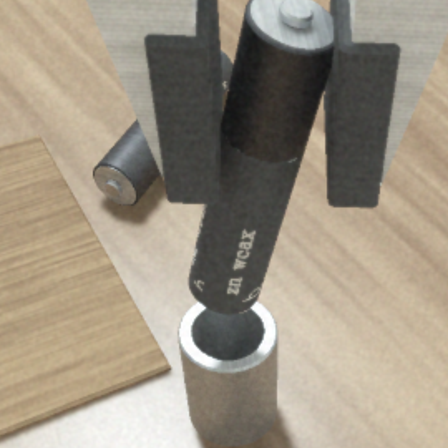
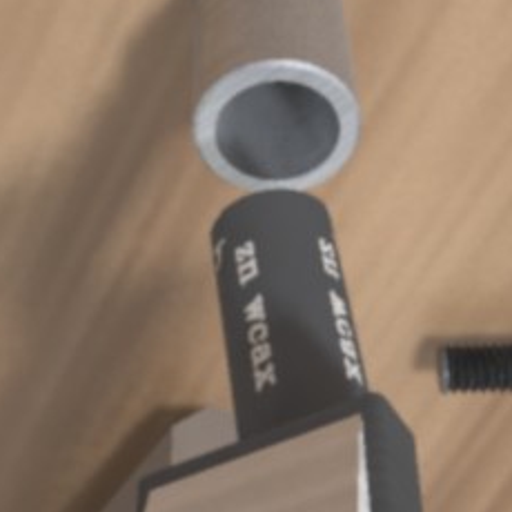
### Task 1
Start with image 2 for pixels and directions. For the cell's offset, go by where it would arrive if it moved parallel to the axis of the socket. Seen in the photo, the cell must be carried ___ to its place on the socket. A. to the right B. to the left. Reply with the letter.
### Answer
A
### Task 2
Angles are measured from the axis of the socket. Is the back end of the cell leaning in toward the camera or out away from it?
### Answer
away
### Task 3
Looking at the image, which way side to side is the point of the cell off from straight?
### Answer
Left
